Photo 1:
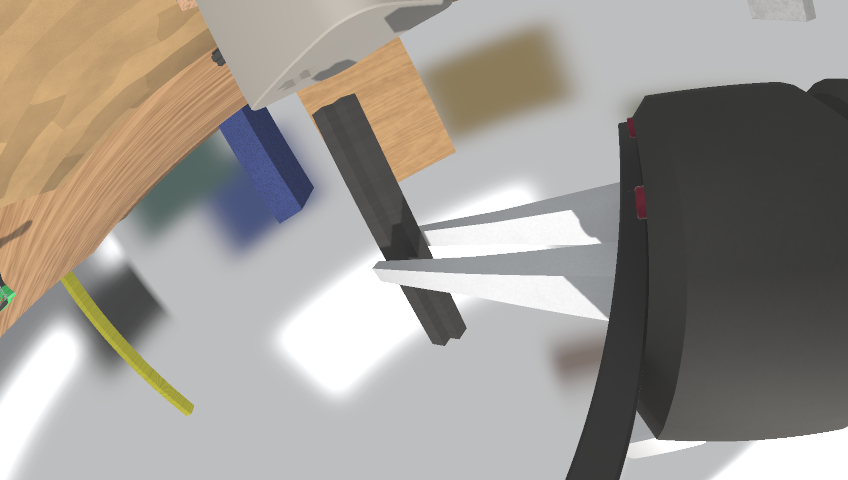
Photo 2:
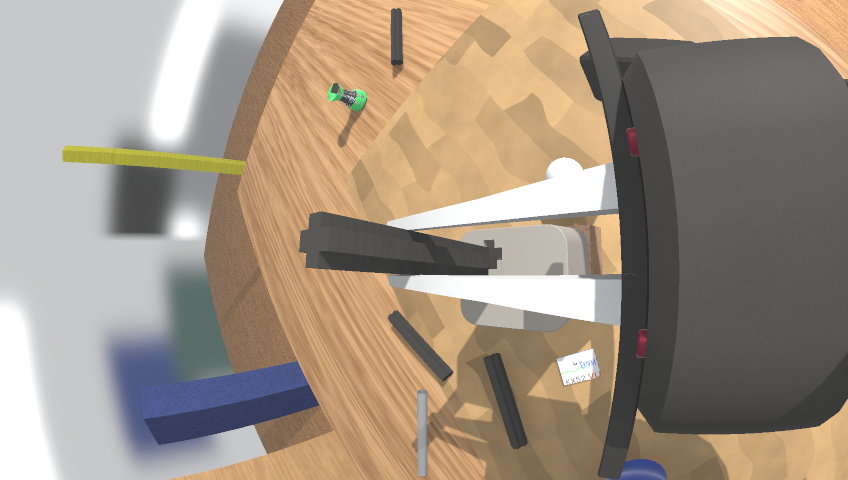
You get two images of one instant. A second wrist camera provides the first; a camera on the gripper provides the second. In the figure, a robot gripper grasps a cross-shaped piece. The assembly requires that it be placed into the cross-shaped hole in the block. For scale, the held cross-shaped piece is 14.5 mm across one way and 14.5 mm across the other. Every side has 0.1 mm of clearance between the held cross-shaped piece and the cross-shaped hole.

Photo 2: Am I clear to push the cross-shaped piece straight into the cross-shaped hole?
Not yet. Swing the cross-shaped piece's rear end 6.3° toward the bottom of the picture and 2.5° away from the viewer, pivoting on its tip. Shift the cross-shaped piece 4.1 mm toward the top of the picture and 3.6 mm away from the viewer. Then push it straight in.
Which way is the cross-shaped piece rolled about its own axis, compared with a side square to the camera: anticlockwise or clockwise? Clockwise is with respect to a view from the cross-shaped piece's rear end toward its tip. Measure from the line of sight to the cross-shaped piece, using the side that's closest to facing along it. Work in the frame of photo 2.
Anticlockwise
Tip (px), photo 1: (334, 104)
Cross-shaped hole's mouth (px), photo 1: (299, 78)
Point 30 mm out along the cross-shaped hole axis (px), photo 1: (345, 159)
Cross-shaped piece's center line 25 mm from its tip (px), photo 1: (368, 175)
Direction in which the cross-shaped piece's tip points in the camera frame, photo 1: [-0.40, -0.85, -0.34]
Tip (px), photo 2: (483, 262)
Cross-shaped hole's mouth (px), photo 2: (489, 254)
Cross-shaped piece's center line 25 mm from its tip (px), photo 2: (454, 259)
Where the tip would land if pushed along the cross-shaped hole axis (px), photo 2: (496, 261)
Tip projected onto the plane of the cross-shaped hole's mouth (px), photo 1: (314, 69)
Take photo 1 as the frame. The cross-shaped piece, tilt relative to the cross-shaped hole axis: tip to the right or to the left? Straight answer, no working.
Right
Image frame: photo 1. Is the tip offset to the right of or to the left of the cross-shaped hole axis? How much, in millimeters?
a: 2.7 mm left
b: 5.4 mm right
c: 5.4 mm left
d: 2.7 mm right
b
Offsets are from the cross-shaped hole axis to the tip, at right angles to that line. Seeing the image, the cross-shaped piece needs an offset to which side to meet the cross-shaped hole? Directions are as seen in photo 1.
The left
